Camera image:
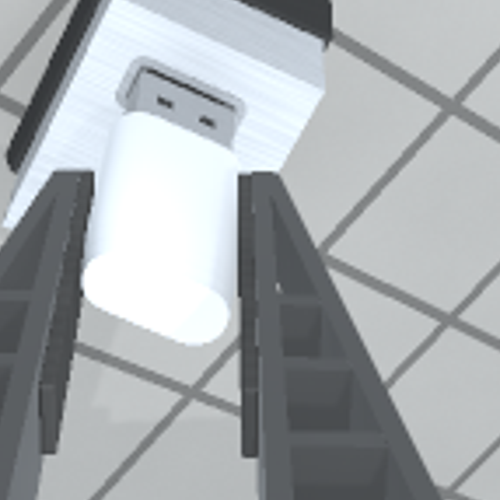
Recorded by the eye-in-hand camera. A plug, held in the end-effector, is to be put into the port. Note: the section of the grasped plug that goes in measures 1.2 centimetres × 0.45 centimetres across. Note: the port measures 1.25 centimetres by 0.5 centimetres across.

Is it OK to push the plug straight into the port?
Yes. It's lined up and straight, so guide it straight in.
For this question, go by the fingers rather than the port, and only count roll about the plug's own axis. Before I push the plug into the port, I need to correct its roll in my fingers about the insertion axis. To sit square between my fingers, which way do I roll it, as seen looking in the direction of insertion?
Counterclockwise
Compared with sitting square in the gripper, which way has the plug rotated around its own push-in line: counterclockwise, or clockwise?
It has rotated clockwise, by 25 degrees.
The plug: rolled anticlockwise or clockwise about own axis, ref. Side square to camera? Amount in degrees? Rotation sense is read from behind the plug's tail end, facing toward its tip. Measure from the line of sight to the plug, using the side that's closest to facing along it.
clockwise, 18 degrees
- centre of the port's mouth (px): (180, 102)
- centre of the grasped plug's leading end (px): (181, 105)
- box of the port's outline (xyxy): [123, 63, 238, 141]
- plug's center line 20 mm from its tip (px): (170, 190)
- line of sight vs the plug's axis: 27 degrees
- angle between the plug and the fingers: 5 degrees
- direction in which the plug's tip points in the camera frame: [0.05, -0.45, 0.89]
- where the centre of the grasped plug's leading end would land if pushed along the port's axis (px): (181, 101)
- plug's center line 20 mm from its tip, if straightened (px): (169, 189)
